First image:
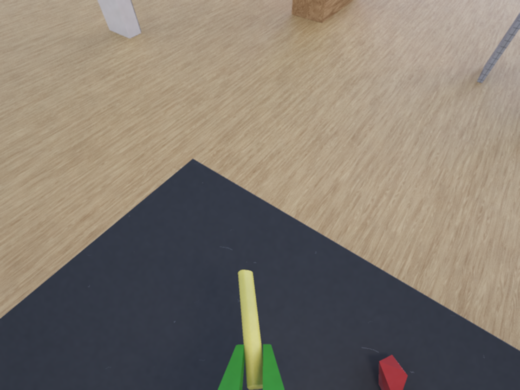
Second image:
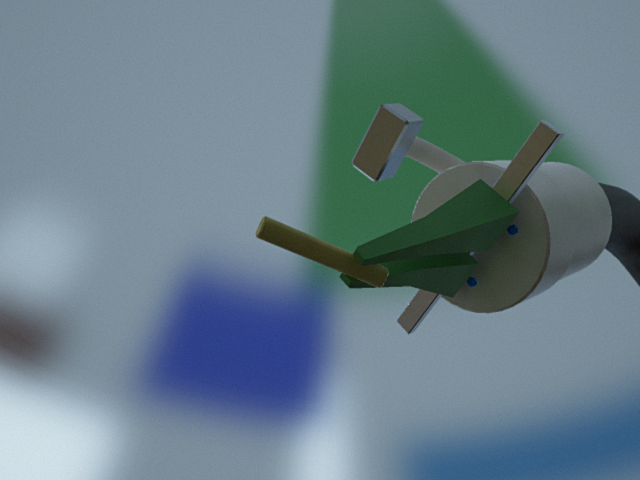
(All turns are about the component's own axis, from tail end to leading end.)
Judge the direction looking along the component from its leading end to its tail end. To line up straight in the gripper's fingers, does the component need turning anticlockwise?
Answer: No

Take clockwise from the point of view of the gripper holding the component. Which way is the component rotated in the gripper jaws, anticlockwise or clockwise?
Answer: Clockwise

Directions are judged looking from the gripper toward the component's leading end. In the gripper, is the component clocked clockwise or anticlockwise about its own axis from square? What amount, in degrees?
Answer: Clockwise, 29°

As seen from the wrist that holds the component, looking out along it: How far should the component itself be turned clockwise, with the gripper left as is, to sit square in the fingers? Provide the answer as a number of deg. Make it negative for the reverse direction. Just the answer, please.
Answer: -29
